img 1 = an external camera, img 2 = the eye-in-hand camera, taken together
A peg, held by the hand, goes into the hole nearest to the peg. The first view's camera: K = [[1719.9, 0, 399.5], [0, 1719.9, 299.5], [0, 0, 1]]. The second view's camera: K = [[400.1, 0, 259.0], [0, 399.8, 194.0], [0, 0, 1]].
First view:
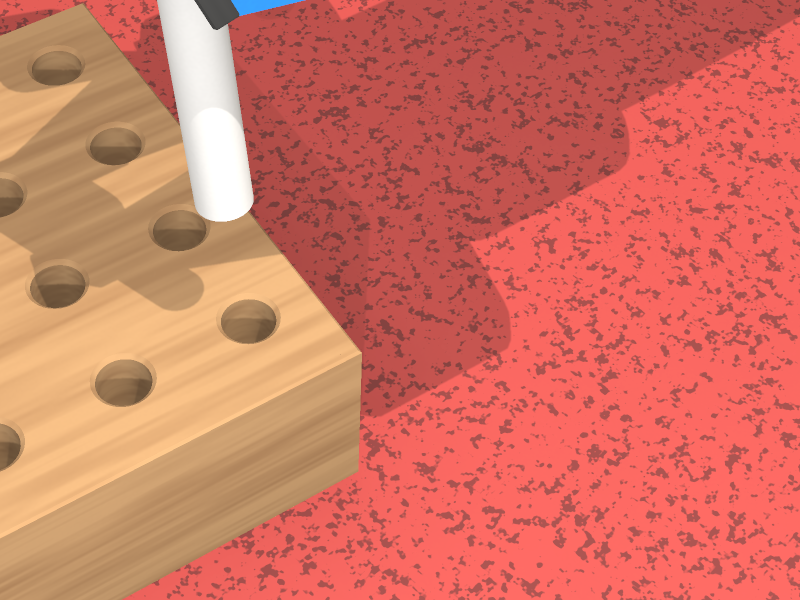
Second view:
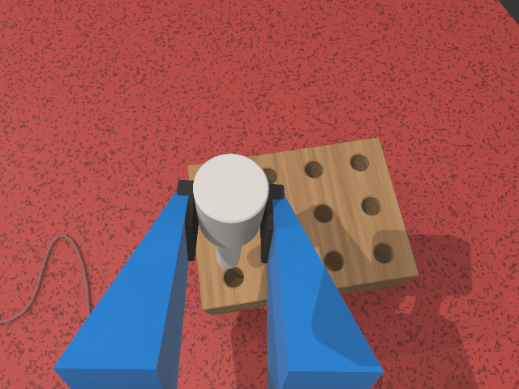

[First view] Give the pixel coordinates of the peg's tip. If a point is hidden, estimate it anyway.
(224, 203)
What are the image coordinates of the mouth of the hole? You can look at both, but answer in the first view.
(248, 318)
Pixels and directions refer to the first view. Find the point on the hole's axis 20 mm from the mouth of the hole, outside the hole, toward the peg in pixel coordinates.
(245, 257)
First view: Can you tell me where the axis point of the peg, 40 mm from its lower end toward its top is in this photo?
(197, 38)
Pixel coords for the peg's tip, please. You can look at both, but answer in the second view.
(228, 257)
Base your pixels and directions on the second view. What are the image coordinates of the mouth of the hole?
(233, 276)
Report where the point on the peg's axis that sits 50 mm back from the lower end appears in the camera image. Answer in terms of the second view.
(229, 225)
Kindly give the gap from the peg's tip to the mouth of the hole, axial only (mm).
37.6 mm
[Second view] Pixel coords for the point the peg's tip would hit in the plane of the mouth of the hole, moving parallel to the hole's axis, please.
(234, 270)
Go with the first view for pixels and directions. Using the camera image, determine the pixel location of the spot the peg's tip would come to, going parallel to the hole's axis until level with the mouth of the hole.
(232, 322)
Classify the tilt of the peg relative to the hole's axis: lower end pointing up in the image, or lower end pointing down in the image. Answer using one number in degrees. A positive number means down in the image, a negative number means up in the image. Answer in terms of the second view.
+2.3
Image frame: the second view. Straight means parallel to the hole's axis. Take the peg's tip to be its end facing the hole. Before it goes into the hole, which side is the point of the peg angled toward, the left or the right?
It's angled toward the left.
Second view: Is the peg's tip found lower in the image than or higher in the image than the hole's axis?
higher
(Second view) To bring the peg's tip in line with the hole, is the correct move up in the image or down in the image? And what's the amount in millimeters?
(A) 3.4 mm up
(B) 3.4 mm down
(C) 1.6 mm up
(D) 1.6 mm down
B
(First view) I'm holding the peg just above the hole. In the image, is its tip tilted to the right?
Yes
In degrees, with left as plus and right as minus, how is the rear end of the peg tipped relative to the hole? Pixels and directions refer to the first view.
+4.1°
